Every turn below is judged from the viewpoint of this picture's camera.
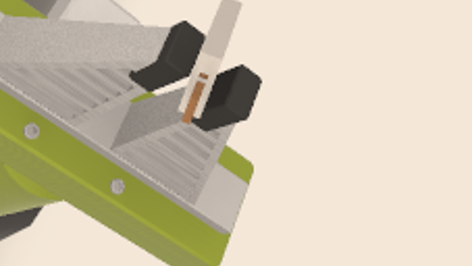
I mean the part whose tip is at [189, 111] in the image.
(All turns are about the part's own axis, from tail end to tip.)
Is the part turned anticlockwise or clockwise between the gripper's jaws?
Anticlockwise
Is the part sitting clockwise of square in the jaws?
No
